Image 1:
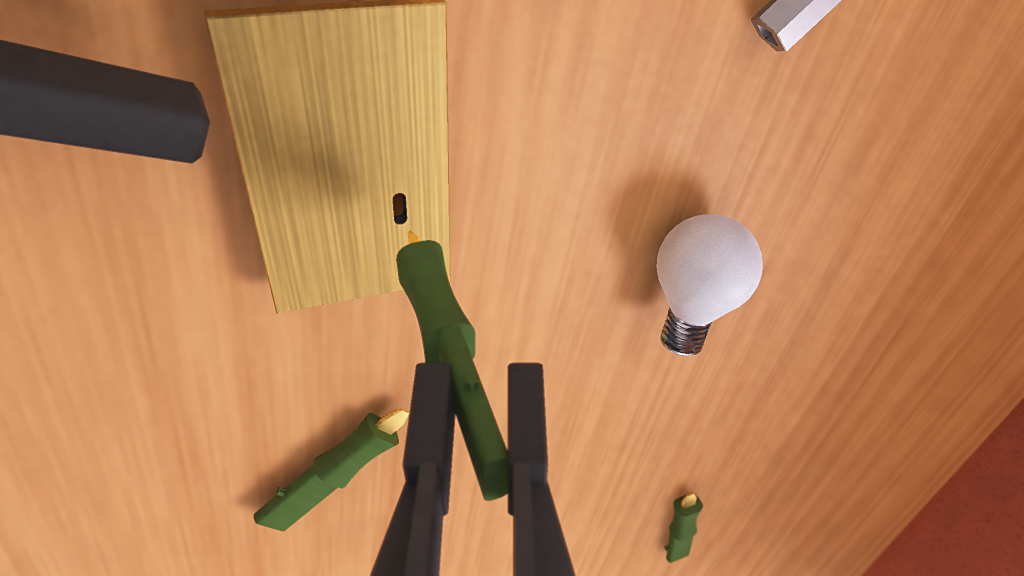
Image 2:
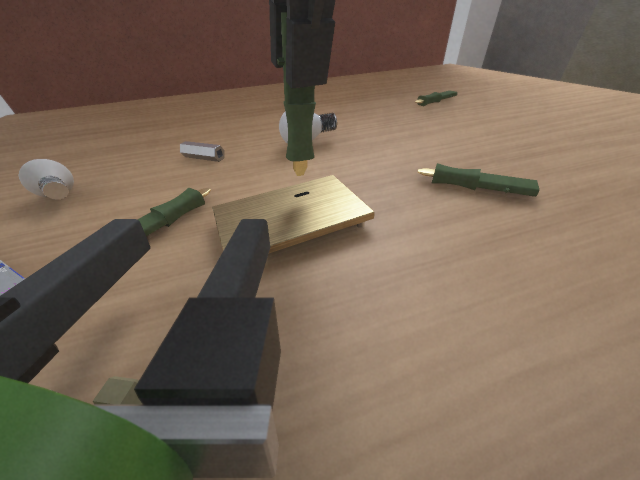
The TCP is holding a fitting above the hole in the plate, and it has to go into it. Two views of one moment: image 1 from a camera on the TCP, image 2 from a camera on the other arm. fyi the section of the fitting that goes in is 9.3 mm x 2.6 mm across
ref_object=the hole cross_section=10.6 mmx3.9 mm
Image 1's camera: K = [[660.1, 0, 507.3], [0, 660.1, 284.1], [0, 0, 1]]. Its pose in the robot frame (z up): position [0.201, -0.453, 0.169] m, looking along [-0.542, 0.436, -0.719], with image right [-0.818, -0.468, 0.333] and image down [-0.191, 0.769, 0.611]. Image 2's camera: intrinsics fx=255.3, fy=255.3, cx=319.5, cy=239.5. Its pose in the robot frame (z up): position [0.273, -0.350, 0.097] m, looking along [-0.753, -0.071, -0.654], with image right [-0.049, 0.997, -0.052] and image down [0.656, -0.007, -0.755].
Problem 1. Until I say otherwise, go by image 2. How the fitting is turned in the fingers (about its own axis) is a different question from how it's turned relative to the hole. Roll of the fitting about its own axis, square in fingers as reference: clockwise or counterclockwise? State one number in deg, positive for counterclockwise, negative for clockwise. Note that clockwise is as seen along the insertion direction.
-1.7
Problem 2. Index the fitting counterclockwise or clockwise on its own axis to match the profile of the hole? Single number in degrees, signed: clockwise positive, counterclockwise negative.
+2.9
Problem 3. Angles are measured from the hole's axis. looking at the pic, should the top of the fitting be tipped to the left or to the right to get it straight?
left
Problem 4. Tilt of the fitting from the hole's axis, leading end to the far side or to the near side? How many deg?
Near side, 1.5 degrees
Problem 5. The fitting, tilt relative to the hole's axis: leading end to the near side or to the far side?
Near side
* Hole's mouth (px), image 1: (399, 209)
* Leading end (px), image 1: (410, 236)
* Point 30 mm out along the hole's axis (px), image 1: (425, 272)
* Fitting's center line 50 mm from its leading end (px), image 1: (462, 382)
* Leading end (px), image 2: (300, 175)
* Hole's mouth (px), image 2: (301, 194)
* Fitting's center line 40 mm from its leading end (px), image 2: (299, 102)
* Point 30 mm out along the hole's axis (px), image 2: (296, 148)
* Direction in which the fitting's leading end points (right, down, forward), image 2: [-0.04, 0.78, 0.63]
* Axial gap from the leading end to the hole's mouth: 13.4 mm
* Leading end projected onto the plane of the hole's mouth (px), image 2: (302, 194)
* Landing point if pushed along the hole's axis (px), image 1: (399, 210)
